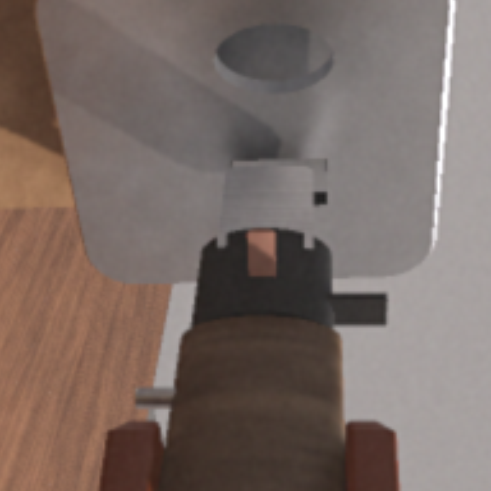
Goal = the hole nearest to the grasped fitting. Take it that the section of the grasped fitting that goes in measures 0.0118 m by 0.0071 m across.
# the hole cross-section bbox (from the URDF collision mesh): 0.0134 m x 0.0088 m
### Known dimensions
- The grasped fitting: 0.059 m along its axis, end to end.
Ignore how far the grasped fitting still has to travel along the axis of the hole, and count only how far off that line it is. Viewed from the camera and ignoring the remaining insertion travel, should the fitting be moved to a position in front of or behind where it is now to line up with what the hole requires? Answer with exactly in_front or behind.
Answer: behind
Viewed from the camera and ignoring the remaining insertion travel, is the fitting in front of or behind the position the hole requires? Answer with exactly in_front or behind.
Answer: in_front
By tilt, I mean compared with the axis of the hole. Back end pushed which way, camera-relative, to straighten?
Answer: Away from the camera.
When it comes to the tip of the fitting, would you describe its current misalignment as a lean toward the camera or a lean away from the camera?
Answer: Away
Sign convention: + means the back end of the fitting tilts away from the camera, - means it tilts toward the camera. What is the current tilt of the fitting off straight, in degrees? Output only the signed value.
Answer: -8
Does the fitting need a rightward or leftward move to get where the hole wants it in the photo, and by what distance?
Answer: Rightward, 1.3 mm
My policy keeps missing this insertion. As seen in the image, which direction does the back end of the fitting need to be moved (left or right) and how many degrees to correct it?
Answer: Right, 2 degrees
